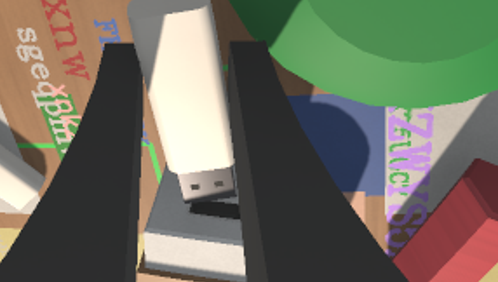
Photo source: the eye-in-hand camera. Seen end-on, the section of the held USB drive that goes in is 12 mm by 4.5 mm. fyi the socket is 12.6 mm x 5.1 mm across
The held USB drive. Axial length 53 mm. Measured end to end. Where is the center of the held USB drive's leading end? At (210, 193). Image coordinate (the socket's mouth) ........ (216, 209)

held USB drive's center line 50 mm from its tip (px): (170, 15)
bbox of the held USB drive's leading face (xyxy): [184, 182, 236, 204]
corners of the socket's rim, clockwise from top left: (192, 198), (244, 204), (241, 220), (188, 213)
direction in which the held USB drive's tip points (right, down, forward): [0.19, 0.76, 0.62]
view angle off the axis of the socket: 44°
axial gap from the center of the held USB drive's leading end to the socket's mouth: 6 mm
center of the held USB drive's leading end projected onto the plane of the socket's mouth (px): (209, 212)
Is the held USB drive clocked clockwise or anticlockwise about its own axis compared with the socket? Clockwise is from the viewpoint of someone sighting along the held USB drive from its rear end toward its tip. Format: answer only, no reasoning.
anticlockwise
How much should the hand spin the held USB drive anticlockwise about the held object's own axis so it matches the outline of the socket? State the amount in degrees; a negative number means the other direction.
-12
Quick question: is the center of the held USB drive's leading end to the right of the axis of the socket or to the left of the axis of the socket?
left
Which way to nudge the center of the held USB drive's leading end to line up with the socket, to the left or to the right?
right
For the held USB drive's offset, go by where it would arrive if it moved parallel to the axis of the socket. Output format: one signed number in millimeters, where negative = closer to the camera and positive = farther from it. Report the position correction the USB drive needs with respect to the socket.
1
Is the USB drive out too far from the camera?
No
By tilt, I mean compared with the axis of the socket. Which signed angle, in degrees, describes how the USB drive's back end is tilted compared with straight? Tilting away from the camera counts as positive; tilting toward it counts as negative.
-6°
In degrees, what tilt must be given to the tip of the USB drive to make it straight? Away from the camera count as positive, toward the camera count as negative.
-6°
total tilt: 11°
